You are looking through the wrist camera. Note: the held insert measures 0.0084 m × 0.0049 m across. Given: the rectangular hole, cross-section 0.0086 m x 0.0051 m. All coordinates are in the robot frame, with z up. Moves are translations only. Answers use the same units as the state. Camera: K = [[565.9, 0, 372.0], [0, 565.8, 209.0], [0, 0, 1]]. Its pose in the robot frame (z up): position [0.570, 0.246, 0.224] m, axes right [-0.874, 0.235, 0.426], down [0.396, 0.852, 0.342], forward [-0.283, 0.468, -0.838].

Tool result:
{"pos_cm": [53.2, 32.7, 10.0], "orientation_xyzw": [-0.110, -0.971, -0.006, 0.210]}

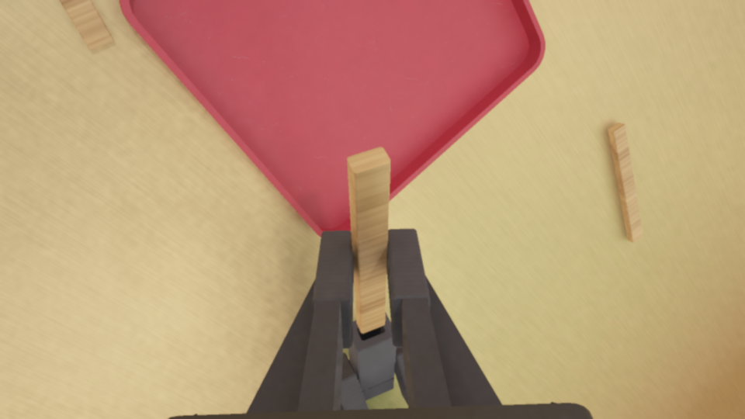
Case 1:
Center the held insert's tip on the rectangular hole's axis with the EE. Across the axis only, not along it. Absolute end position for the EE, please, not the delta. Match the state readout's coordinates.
[53.2, 32.7, 10.0]

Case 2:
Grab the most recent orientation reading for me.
[-0.110, -0.971, -0.006, 0.210]
